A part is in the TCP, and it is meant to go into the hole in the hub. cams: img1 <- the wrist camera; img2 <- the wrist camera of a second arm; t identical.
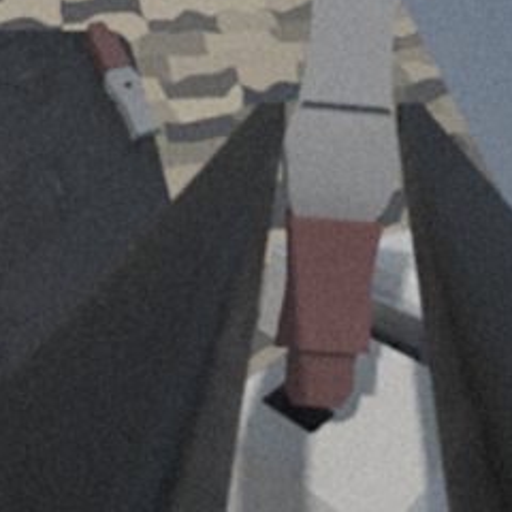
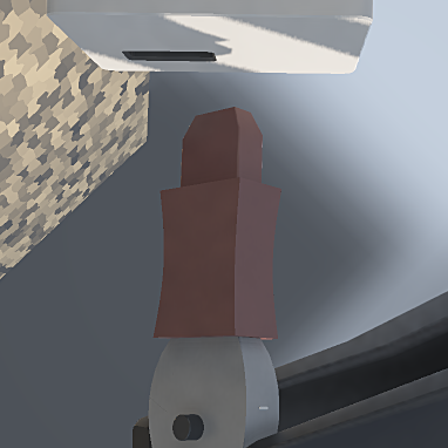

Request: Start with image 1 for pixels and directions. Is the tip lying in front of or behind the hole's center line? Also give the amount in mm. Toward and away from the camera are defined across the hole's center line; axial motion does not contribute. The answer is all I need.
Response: in front, 6.5 mm

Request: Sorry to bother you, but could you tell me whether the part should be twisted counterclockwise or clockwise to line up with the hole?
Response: Clockwise

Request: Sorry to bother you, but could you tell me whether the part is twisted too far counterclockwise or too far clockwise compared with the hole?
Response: Counterclockwise

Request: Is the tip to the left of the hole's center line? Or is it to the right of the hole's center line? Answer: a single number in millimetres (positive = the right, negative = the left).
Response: 2.9

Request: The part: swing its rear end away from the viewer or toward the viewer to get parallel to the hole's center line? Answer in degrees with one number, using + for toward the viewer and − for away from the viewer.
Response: 7

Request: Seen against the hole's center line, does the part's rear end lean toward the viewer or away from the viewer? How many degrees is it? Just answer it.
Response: away, 7 degrees

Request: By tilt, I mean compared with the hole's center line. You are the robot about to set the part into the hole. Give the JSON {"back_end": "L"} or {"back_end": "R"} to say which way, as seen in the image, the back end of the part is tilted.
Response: {"back_end": "R"}

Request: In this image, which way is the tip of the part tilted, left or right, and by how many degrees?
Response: Left, 5 degrees
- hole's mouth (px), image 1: (298, 406)
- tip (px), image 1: (316, 399)
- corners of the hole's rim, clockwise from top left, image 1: (263, 400), (284, 383), (333, 413), (312, 432)
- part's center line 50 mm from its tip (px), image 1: (348, 67)
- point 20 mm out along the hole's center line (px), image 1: (296, 294)
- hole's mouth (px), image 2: (170, 56)
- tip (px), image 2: (222, 114)
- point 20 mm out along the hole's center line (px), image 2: (167, 215)
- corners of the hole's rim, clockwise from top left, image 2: (124, 51), (210, 52), (213, 60), (131, 59)
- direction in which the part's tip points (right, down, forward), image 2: [0.02, -0.98, 0.18]
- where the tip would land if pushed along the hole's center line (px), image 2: (223, 61)
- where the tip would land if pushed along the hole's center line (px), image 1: (317, 438)
